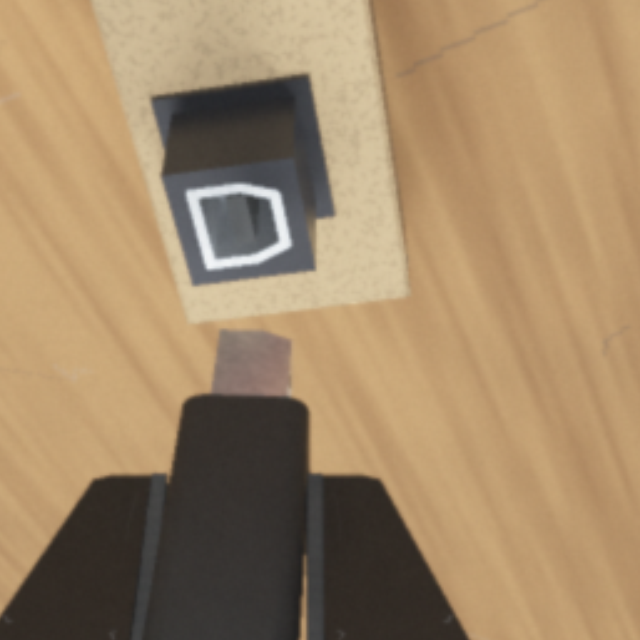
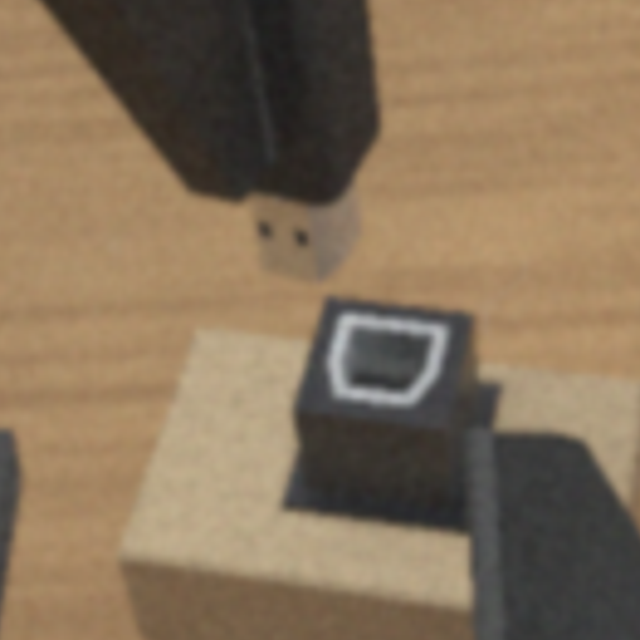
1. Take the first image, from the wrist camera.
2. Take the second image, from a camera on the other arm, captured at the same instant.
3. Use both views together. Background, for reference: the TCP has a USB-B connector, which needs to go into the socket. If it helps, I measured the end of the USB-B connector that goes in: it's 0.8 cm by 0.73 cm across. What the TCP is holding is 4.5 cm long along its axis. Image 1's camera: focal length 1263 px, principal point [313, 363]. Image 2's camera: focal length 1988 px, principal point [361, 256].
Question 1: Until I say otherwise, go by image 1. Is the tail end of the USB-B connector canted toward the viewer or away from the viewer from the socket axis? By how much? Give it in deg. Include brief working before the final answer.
Leading end at [257, 357]
30 mm back along its center line: [230, 592]
If it were straight, that would be at [243, 588]
The difference has a component of 5.9 px away from the viewer
At about 7.35 px/mm, that's 5.9 / 7.35 = 0.8 mm
Its tail end leans asin(0.8 / 30) = 2° that way, so its leading end points toward the viewer
Answer: 2° away

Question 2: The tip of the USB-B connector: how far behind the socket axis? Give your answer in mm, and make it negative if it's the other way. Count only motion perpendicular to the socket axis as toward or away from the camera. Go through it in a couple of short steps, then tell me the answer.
Image 1: leading end at [257, 357], socket at [240, 225]
Image 2: leading end at [306, 251], socket at [384, 360]
Let g be the gap along the axis, d the offset away from image 1's camera, and s the offset to the right in image 1
s ≈ 2.7 mm
In image 1 it looks 13.4 mm out along the axis: 0.58 g + 0.82 d - 0.01 s = 13.4
In image 2 it looks -5.9 mm across the axis (right is positive): -0.85 d - 0.53 s = -5.9
Solving: g = 15.7 mm, d = 5.3 mm
Answer: 5.3

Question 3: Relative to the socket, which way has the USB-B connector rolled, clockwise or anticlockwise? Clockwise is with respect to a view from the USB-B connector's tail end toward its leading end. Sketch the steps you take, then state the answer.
Across its leading end, its midline runs from [222, 356] to [292, 358]
Matched to the socket, that would run from [222, 360] to [292, 354]
So it's rolled about 9° clockwise
Answer: Clockwise
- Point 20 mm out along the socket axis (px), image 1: [231, 342]
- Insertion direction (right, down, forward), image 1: [0.00, -0.66, 0.75]
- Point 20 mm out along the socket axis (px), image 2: [368, 216]
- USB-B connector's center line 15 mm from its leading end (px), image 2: [287, 127]
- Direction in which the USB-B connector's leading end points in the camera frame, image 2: [0.09, 0.70, 0.71]
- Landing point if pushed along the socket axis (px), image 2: [323, 363]
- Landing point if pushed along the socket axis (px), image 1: [262, 264]

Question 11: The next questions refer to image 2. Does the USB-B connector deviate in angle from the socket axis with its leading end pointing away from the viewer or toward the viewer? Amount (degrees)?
3° toward

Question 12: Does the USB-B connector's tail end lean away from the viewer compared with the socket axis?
Yes
